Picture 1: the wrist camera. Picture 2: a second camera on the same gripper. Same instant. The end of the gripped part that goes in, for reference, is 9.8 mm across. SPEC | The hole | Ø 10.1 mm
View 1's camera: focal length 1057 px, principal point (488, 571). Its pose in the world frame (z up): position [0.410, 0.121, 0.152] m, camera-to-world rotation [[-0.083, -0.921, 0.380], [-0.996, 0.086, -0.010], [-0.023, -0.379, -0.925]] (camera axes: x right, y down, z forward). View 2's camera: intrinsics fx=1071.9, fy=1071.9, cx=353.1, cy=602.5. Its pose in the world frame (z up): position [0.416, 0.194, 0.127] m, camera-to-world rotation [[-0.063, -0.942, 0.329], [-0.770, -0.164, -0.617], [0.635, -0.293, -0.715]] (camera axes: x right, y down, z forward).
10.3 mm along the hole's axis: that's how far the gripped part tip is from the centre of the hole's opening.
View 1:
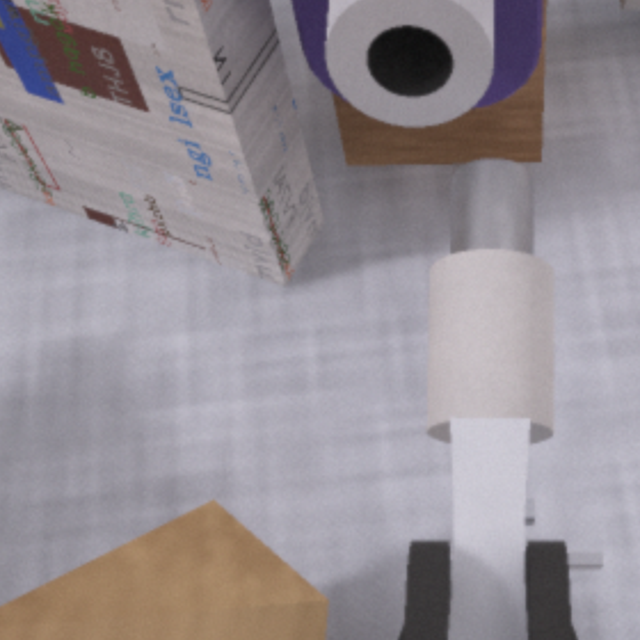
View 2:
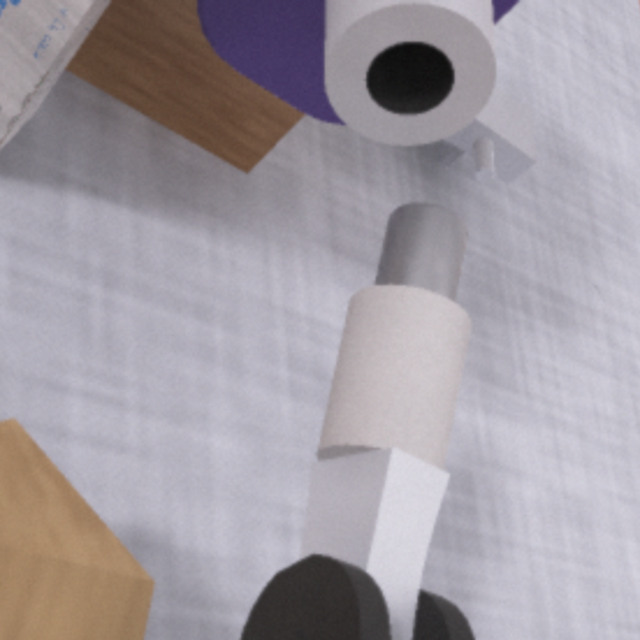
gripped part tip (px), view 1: (493, 177)
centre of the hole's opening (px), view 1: (410, 62)
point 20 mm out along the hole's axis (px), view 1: (404, 199)
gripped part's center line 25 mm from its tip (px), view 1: (490, 384)
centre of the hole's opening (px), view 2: (410, 79)
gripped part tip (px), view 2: (428, 224)
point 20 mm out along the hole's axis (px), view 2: (413, 219)
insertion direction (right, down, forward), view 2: [0.00, -0.93, 0.38]
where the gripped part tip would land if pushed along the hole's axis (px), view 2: (426, 158)
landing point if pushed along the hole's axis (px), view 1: (492, 111)
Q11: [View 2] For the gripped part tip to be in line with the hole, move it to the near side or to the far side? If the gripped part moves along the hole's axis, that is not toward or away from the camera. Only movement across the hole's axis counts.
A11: near side
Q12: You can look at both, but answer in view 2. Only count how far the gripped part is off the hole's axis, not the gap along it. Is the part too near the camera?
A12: No
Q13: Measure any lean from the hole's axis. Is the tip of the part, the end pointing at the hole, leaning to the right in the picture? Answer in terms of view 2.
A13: Yes
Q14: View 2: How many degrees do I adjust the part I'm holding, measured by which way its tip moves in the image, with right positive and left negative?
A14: -12.2°
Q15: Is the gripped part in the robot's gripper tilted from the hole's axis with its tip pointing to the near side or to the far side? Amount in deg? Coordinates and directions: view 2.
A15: near side, 11.4°
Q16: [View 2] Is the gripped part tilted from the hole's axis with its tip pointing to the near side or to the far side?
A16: near side
